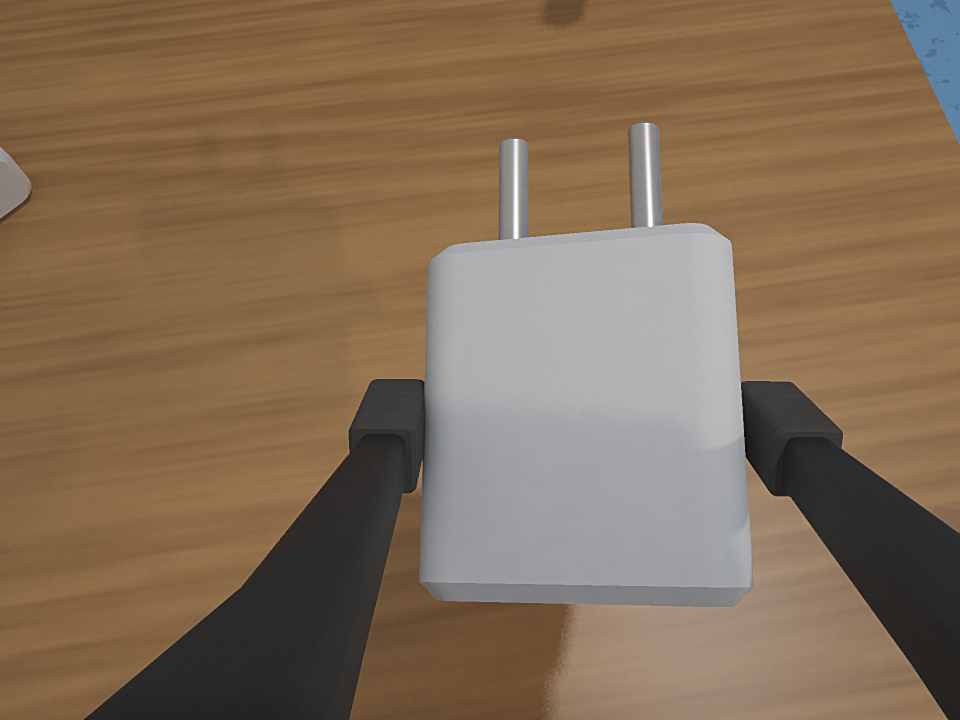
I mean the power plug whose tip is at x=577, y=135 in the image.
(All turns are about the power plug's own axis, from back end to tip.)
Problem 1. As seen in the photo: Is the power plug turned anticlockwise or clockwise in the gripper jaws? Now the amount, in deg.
14° anticlockwise
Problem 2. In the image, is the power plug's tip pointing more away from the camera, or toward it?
away
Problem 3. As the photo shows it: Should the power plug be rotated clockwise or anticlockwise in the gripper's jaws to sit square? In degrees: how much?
14° clockwise
